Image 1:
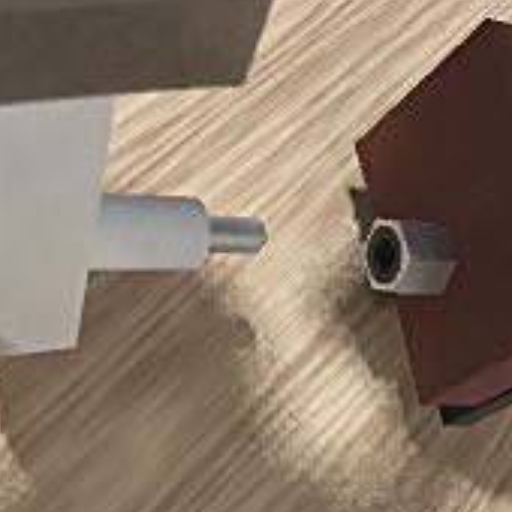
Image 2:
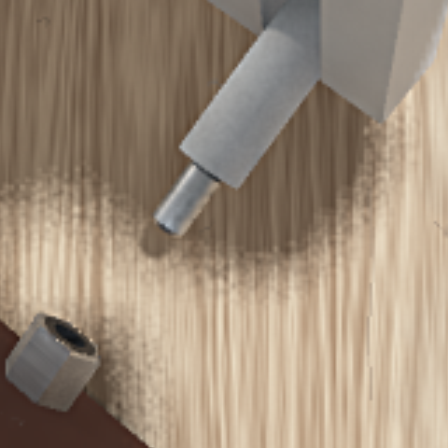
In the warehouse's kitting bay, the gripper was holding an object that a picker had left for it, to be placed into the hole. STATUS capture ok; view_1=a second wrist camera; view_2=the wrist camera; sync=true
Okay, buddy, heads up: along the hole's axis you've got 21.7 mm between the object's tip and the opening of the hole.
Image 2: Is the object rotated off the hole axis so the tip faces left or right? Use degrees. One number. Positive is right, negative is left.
0
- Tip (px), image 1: (260, 235)
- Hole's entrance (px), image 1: (383, 255)
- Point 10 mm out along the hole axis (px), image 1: (330, 252)
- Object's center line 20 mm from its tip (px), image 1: (134, 231)
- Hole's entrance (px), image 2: (70, 336)
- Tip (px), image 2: (164, 228)
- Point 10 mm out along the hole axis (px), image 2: (106, 283)
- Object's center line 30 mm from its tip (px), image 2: (287, 60)
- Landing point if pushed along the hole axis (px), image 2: (82, 345)
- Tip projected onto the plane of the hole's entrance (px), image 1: (379, 242)
